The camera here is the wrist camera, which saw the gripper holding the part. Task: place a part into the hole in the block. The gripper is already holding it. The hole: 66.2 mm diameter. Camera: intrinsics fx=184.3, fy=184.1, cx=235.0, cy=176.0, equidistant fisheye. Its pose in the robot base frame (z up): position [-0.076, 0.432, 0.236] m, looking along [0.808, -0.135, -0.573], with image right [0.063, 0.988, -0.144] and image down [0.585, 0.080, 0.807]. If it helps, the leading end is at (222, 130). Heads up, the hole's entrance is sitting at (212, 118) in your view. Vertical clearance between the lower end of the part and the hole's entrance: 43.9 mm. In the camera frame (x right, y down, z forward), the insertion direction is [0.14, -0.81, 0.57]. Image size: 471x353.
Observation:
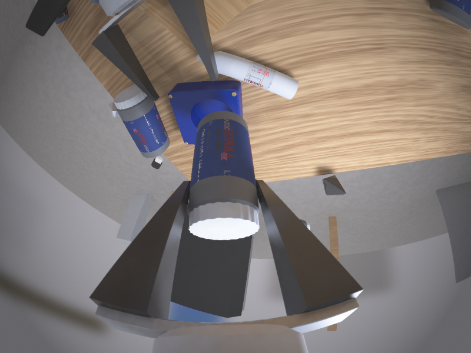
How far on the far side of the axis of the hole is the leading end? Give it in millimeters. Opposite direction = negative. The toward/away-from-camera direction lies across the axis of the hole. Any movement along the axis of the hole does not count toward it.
-24
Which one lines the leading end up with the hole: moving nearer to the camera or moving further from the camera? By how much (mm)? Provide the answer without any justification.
Further, 24 mm
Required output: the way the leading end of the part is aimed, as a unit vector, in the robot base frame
[-0.02, -0.19, -0.98]
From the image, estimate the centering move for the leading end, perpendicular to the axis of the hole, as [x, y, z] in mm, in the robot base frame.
[15.7, -25.1, 0.0]
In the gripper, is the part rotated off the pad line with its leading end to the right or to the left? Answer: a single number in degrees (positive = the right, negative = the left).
0
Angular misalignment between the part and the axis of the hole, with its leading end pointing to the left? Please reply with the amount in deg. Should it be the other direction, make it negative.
11
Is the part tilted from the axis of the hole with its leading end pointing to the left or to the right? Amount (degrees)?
Left, 11°
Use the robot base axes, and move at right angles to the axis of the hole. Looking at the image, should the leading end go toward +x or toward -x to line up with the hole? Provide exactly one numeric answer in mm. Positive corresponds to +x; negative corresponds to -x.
16
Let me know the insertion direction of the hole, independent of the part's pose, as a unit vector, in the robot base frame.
[0.00, 0.00, -1.00]
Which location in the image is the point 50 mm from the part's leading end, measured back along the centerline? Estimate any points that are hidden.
(222, 163)
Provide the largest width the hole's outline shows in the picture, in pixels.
46 px
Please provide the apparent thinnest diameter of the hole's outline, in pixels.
35 px
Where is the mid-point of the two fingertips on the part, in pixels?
(223, 184)
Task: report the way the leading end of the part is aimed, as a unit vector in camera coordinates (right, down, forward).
[-0.05, -0.82, 0.57]
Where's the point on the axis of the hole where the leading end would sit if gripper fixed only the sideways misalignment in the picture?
(204, 139)
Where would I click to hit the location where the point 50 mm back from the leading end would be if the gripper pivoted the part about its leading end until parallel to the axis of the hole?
(213, 163)
